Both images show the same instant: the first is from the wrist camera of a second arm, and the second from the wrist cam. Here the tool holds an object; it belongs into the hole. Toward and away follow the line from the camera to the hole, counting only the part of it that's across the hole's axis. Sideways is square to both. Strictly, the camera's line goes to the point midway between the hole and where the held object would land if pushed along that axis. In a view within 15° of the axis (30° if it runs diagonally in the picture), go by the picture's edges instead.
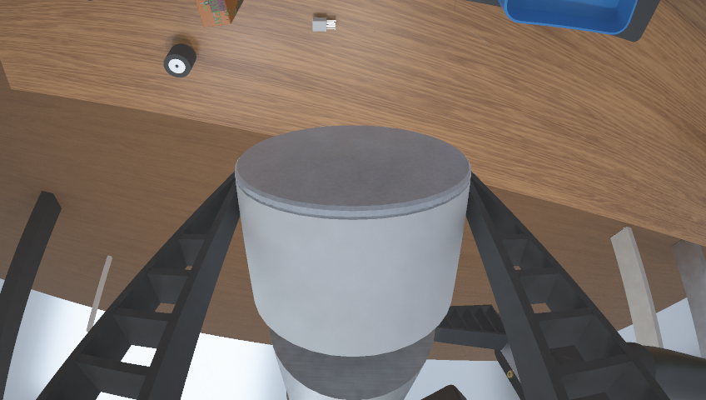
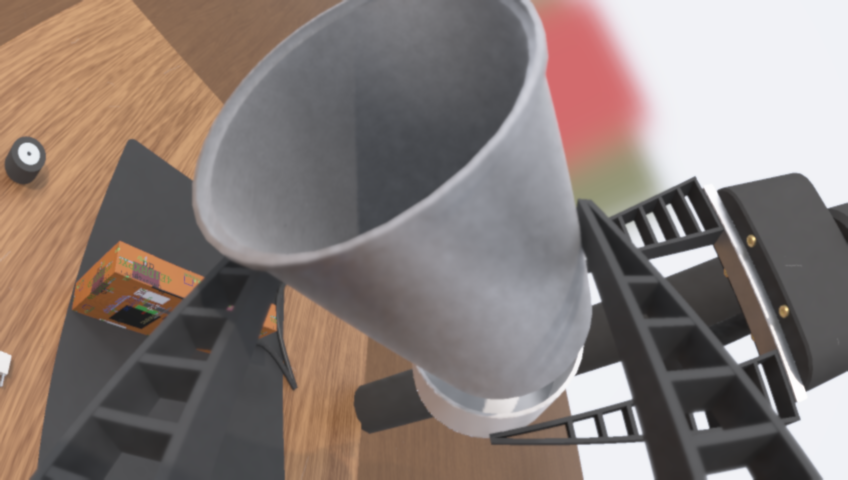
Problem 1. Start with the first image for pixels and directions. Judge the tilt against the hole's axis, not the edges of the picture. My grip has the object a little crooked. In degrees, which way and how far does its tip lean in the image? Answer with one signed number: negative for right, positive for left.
-3°
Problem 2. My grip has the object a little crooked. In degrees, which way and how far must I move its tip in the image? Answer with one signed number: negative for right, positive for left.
3°
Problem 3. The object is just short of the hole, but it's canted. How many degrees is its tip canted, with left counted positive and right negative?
-3°
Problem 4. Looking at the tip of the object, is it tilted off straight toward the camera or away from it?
Toward
